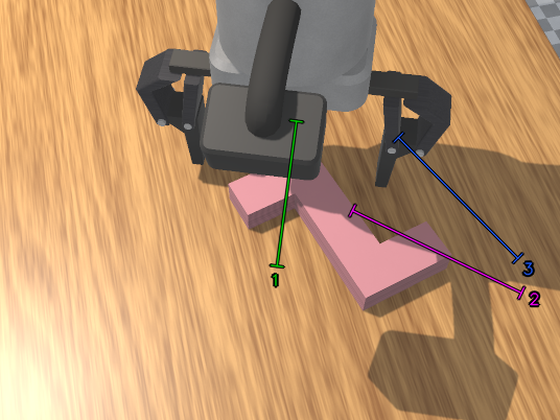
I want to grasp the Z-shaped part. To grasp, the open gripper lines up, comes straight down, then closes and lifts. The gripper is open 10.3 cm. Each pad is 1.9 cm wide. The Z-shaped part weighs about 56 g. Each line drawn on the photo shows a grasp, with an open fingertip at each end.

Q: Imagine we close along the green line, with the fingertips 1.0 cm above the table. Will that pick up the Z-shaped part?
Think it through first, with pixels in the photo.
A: Open fingertips: (277, 266) and (296, 121)
Way in: clear.
The fingers overlap it by 0.6 cm from their tips.
Width at the pads: 4.2 cm
Once gripped, the pads press on it about 15° from head-on.
Weight: about 56 g
Center of mass: (335, 225), 3.9 cm horizontally from the middle of where it's gripped
The pads can hold that.
Answer: Yes.
